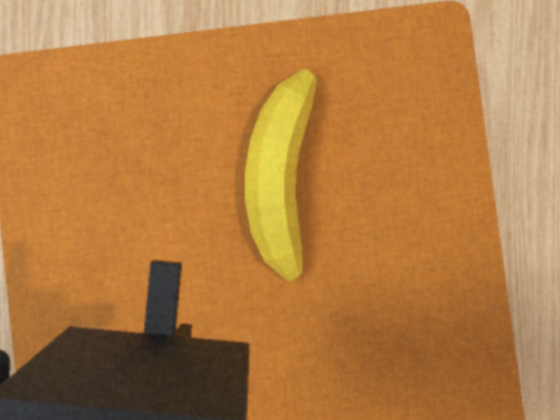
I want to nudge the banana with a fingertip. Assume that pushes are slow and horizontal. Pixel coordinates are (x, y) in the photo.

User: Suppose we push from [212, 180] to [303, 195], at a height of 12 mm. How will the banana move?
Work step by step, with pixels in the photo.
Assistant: In the photo, it goes mostly right.
The center of mass is at [278, 172].
The push's line passes below the center of mass.
Pushing right, below the center of mass, turns it counterclockwise.
Answer: It slides, and turns counterclockwise by about 30° (seen from above).
